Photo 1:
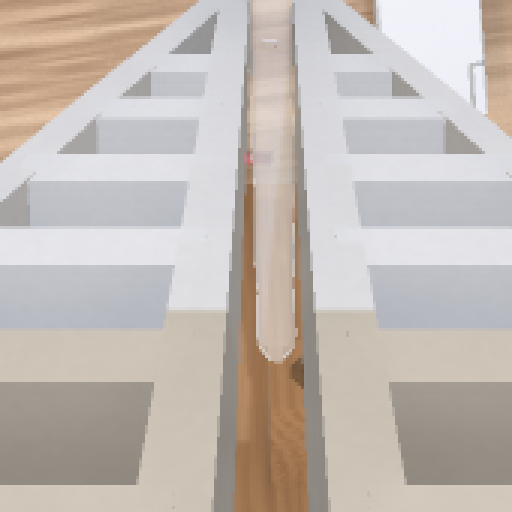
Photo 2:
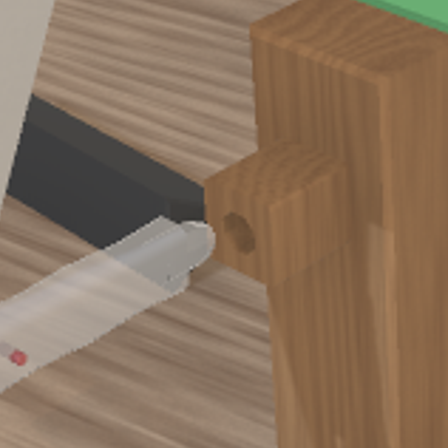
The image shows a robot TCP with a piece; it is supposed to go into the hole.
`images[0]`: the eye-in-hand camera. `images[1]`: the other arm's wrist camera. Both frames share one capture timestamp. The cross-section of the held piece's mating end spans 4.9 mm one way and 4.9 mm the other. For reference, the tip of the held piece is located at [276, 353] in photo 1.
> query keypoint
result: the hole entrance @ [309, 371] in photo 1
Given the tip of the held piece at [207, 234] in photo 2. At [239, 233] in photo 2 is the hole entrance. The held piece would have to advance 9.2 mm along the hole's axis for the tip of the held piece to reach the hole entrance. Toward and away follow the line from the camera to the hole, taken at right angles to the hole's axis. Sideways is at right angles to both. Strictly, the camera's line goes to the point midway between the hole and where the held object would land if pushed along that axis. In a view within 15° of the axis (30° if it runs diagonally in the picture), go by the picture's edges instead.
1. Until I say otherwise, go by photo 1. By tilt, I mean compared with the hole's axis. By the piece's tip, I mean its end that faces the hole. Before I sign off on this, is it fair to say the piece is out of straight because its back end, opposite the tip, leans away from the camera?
No
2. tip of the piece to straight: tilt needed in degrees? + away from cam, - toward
-2°
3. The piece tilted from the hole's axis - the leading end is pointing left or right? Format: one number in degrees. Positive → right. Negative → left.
1
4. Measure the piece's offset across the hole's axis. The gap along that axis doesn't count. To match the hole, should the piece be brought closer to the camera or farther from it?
Farther
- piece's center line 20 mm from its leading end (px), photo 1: [274, 224]
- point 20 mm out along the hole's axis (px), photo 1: [311, 249]
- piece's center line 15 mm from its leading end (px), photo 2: [107, 288]
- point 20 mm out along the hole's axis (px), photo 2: [111, 306]
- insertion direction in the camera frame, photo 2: [0.64, -0.37, 0.67]
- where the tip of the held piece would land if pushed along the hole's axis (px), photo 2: [265, 202]
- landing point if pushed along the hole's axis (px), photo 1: [276, 411]
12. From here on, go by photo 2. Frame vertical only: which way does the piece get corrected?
Toward the bottom
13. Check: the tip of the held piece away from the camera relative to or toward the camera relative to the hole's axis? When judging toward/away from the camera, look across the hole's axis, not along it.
toward
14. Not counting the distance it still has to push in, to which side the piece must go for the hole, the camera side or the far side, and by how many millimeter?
To the far side, 7.6 mm.
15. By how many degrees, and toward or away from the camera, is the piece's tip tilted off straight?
2 degrees, away from the camera.
